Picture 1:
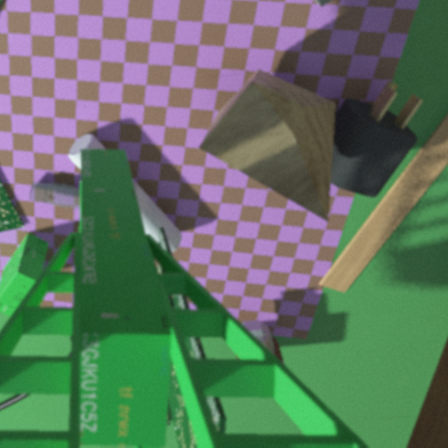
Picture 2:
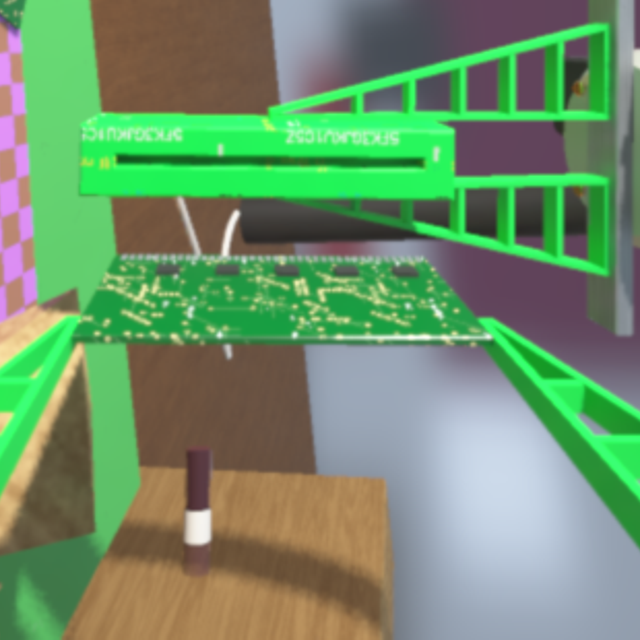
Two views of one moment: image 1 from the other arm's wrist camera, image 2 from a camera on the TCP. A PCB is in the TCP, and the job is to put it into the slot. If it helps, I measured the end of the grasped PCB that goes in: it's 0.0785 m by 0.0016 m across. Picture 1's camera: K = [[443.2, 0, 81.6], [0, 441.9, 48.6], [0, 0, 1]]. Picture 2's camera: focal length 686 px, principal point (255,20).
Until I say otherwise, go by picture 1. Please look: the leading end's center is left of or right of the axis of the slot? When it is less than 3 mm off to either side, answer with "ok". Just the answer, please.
right
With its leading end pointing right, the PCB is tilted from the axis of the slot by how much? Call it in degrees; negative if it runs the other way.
0
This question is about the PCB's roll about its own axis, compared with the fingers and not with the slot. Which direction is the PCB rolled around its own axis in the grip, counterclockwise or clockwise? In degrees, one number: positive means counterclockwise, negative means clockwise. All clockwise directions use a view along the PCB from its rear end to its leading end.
0
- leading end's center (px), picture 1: (183,295)
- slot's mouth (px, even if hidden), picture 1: (107,289)
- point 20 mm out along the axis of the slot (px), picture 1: (105,345)
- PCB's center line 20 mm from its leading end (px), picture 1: (180,351)
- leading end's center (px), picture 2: (270,258)
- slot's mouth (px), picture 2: (270,162)
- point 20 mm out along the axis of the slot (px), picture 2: (275,178)
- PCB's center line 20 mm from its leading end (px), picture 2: (275,287)
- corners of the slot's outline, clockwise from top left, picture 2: (116,154), (422,158), (422,170), (116,166)
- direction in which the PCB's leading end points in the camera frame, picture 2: [-0.03, 0.03, 1.00]
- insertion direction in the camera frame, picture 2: [-0.03, 0.03, 1.00]
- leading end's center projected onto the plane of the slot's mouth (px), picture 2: (270,256)
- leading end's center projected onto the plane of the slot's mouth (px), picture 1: (184,291)
